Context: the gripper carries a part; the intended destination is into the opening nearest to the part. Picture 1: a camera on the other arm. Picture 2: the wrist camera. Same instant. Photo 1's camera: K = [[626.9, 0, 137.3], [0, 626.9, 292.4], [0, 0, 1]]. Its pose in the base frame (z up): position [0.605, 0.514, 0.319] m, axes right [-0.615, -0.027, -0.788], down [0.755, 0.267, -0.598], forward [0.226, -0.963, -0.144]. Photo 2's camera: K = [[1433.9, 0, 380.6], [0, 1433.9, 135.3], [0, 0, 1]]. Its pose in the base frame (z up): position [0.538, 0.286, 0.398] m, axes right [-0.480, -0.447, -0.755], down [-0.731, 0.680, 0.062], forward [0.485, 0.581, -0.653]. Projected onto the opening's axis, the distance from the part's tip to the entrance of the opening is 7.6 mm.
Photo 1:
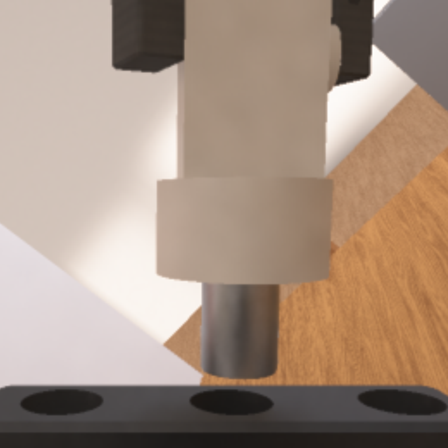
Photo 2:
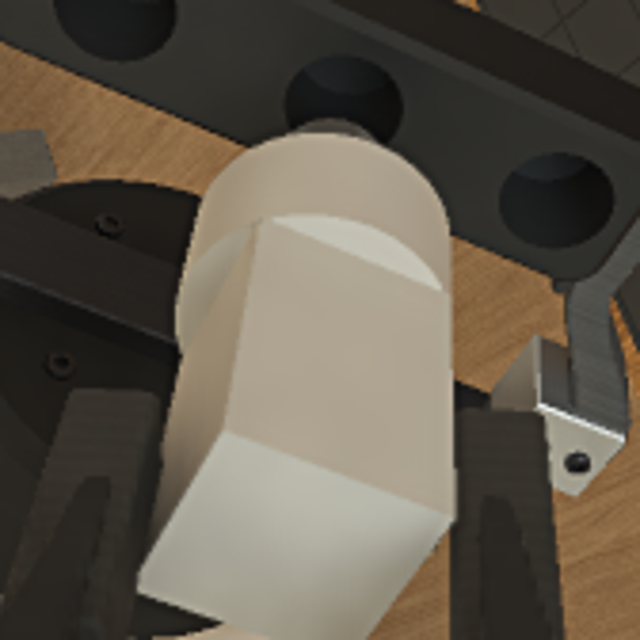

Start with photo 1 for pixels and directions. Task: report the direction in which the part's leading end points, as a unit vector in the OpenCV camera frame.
[0.00, 0.99, 0.14]
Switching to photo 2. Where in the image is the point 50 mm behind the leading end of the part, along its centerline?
[303, 420]
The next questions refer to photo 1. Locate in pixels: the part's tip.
[238, 369]
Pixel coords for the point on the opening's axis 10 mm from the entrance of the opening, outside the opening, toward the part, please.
[232, 351]
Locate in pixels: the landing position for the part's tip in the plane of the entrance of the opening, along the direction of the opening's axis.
[237, 408]
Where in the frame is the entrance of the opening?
[231, 401]
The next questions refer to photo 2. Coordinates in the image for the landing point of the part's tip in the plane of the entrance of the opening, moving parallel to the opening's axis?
[335, 133]
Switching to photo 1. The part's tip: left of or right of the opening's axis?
right
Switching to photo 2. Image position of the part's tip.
[331, 162]
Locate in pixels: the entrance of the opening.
[343, 108]
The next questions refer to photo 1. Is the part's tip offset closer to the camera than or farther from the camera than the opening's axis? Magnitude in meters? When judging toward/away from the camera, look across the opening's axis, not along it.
closer, 0.0040 m
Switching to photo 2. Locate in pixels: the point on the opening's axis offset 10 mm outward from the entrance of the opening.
[339, 146]
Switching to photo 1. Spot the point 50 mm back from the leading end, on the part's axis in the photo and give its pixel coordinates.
[245, 95]
